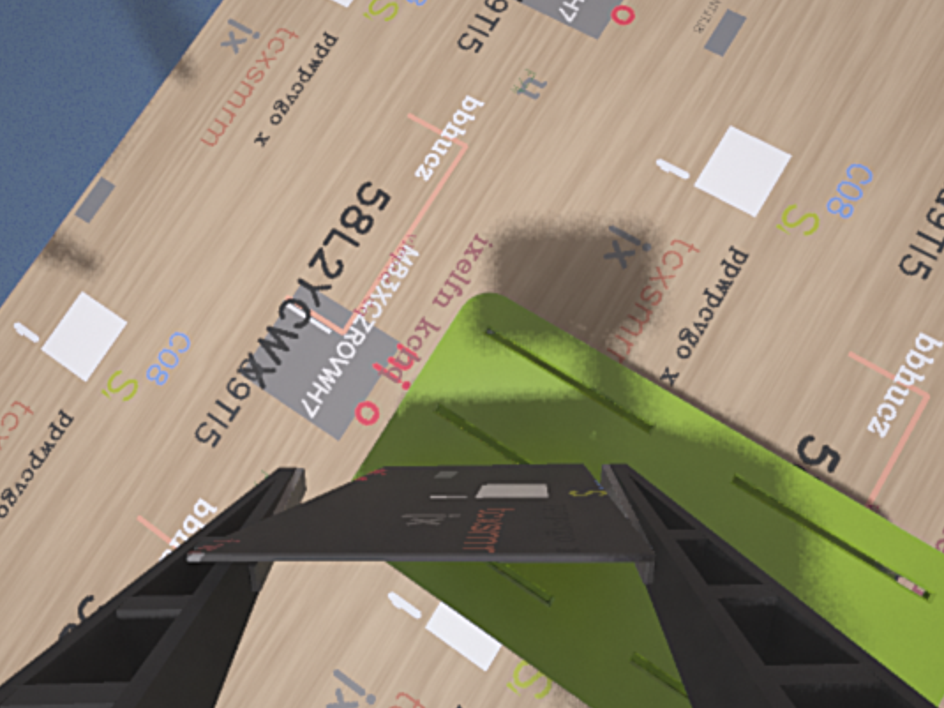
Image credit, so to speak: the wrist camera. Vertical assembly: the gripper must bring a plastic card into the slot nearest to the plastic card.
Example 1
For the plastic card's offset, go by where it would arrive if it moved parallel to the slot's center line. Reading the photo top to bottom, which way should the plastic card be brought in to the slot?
Toward the top

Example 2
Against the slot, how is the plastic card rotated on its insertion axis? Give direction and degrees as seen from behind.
Anticlockwise 33°

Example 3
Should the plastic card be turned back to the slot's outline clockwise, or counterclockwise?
clockwise

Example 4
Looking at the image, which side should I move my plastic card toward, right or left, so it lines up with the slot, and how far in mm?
Right, 9 mm

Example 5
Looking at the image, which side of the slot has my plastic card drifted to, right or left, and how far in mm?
Left, 9 mm

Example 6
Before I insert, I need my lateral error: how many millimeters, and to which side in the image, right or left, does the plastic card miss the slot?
9 mm, left

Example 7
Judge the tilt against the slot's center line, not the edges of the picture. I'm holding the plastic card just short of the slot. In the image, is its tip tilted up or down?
Up

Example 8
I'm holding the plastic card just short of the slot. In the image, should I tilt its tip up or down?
Down
